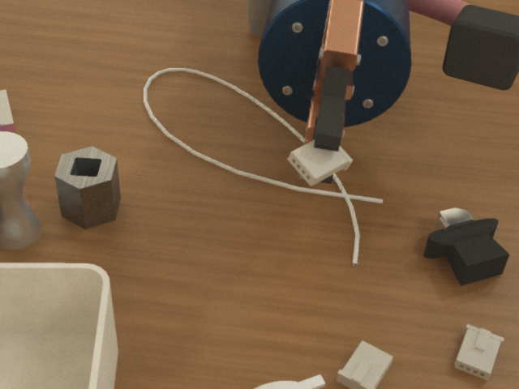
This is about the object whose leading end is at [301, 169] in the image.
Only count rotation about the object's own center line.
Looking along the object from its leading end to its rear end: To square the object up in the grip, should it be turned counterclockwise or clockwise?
counterclockwise
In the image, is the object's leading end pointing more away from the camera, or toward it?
toward
